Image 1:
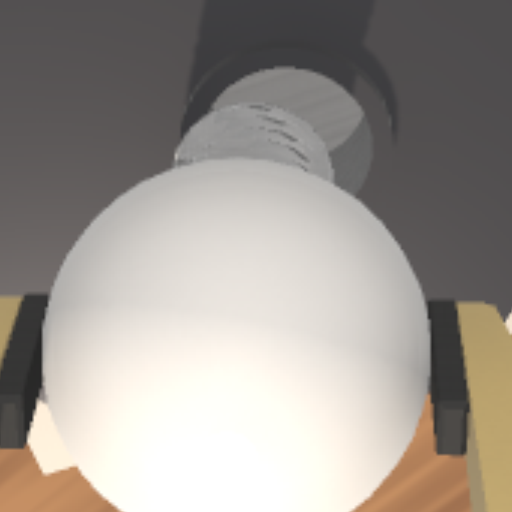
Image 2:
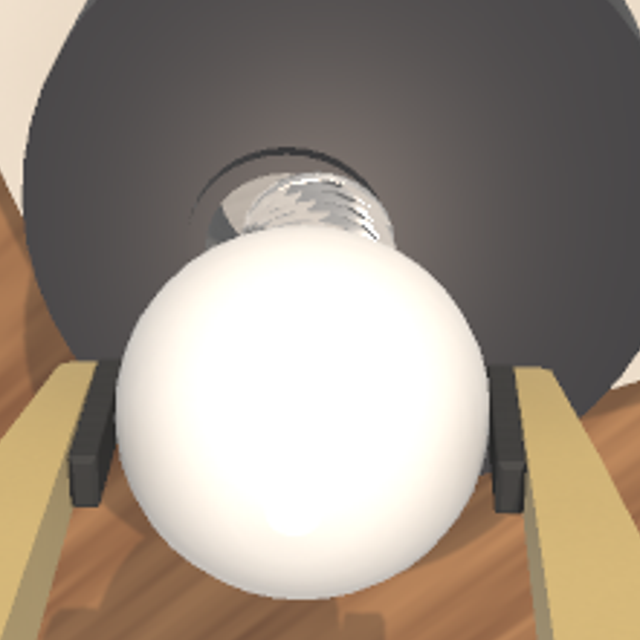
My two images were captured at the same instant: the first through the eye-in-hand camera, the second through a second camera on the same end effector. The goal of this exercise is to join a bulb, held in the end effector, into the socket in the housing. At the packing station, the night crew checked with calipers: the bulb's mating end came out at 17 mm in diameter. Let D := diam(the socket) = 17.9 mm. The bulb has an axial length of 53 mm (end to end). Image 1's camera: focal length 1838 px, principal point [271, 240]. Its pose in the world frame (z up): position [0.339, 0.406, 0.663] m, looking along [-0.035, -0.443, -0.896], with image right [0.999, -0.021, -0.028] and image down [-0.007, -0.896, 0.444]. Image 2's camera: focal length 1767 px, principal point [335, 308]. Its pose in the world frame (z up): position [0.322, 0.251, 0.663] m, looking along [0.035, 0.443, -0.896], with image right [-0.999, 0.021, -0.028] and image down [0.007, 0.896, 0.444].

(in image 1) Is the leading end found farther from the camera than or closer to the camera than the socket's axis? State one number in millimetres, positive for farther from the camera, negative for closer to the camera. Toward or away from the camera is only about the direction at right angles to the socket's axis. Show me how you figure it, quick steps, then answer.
Image 1: leading end at [252, 173], socket at [286, 148]
Image 2: leading end at [318, 240], socket at [287, 249]
Let g be the gap along the axis, d the offset away from image 1's camera, and s the offset to the right in image 1
s ≈ -3.3 mm
In image 1 it looks 2.7 mm out along the axis: 0.4 g + 0.92 d + 0.02 s = 2.7
In image 2 it looks -1.4 mm out along the axis: 0.42 g - 0.91 d + 0.06 s = -1.4
Solving: g = 1.9 mm, d = 2.2 mm
Final answer: 2.2
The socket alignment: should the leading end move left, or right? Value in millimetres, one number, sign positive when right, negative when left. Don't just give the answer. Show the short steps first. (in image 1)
Leading end at [252, 173], socket at [286, 148]
Gap along the axis ≈ 2.0 mm
Pushed straight in, it lands at [253, 165]
Its miss has a component of 31.3 px left
Scale that way ≈ 9.61 px/mm
Offset = 31.3 / 9.61 = 3.3 mm
Final answer: 3.3
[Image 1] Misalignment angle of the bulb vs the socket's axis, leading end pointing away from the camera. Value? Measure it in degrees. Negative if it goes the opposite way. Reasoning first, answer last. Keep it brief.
Leading end at [252, 173]
50 mm back along its center line: [229, 433]
If it were straight, that would be at [229, 433]
The difference has a component of 0.0 px farther from the camera
At about 10.75 px/mm, that's 0.0 / 10.75 = 0.0 mm
Its tail end leans asin(0.0 / 50) = 0° that way
Final answer: 0
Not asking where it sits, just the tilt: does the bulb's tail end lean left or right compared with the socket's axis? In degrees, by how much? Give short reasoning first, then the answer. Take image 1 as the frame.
Leading end at [252, 173]
50 mm back along its center line: [229, 433]
If it were straight, that would be at [229, 433]
The difference has a component of 0.0 px right
At about 12.66 px/mm, that's 0.0 / 12.66 = 0.0 mm
Its tail end leans asin(0.0 / 50) = 0° that way
Final answer: 0 degrees
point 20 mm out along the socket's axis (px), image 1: [281, 233]
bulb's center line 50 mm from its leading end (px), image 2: [295, 489]
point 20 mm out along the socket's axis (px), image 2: [277, 333]
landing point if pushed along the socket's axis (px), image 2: [319, 233]
